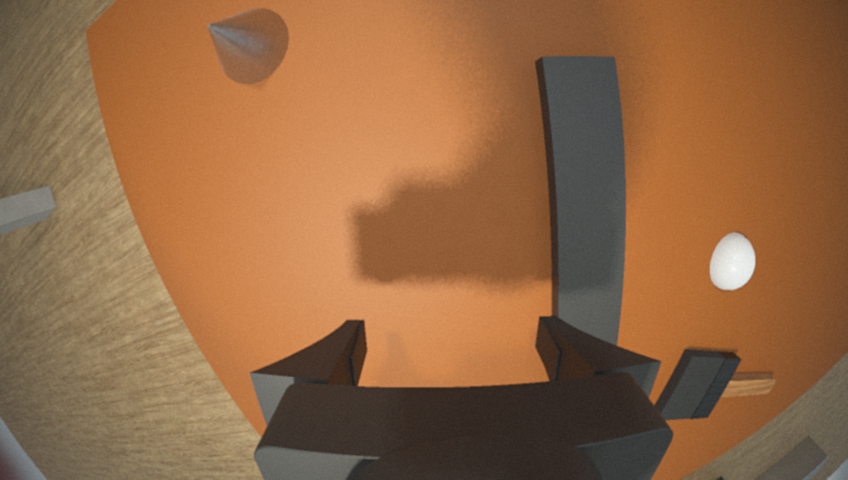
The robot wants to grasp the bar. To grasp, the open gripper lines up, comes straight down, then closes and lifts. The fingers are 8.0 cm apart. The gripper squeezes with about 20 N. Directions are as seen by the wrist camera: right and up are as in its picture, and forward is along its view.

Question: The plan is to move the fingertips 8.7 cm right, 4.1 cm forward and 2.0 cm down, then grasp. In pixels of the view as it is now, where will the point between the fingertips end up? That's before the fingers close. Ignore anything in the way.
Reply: (585, 342)

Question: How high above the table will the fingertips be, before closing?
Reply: 1.8 cm

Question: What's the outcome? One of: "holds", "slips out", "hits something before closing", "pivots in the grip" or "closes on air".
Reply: closes on air
